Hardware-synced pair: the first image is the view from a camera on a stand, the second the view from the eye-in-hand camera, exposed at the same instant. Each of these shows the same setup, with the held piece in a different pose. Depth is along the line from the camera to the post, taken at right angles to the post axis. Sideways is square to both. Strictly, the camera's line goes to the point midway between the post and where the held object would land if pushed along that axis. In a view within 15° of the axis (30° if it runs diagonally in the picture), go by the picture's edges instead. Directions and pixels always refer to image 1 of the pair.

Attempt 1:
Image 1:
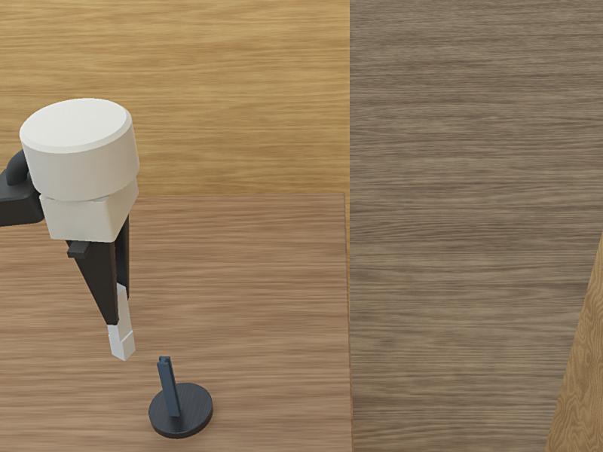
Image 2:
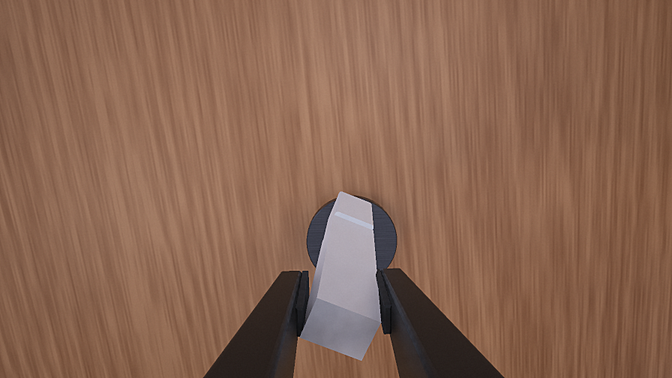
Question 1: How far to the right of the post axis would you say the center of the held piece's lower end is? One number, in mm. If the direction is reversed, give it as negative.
-29.7

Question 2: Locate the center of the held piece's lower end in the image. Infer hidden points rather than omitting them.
(123, 351)

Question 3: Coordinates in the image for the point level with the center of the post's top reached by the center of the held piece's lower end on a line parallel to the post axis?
(124, 355)

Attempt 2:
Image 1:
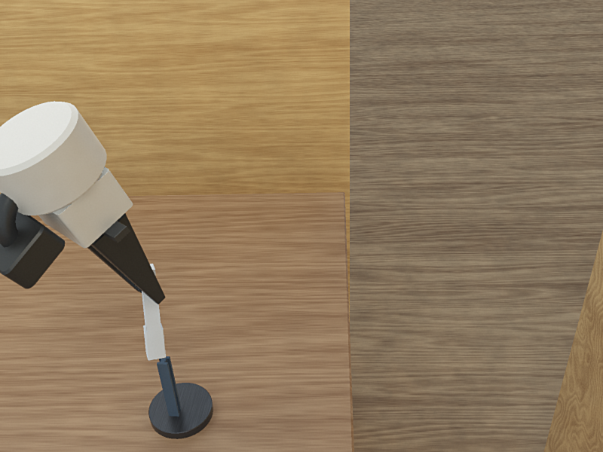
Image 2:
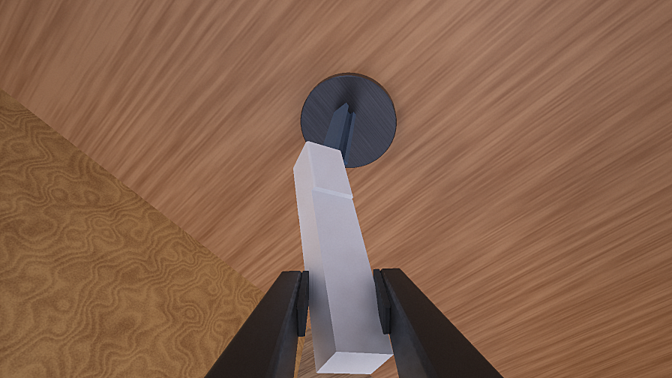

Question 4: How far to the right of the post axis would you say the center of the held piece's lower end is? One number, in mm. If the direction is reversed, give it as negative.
-4.9

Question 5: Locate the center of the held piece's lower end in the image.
(156, 355)

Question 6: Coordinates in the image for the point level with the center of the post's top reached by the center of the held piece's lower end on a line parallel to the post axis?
(158, 367)
